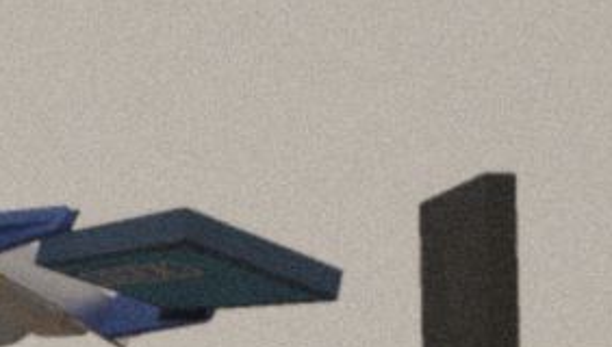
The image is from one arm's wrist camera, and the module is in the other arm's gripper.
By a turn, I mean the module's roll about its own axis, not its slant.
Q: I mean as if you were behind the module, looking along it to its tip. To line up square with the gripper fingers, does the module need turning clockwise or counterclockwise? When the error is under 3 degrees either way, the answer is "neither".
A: Counterclockwise
